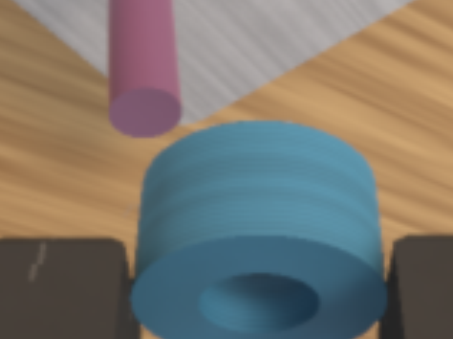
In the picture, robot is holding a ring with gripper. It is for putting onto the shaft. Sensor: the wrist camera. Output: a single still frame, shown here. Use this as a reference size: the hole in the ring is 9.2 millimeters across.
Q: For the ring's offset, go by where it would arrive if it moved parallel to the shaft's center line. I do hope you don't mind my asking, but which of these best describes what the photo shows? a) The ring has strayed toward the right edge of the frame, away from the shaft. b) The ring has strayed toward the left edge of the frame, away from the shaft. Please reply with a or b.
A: a
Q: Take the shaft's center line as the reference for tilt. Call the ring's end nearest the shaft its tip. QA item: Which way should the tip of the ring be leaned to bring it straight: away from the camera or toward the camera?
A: The tip should be leaned 4° away from the camera.
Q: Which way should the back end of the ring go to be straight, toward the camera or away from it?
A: Toward the camera, by 4°.
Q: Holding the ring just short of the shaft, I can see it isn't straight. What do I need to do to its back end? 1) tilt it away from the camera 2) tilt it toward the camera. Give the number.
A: 2
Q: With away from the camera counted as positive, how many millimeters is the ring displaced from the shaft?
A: -1.5 mm
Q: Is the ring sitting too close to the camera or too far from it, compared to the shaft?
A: Too close
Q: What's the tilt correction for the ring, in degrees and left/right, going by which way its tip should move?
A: 7° left
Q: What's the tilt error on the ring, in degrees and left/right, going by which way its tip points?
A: 7° right
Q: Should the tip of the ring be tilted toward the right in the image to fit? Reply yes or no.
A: no
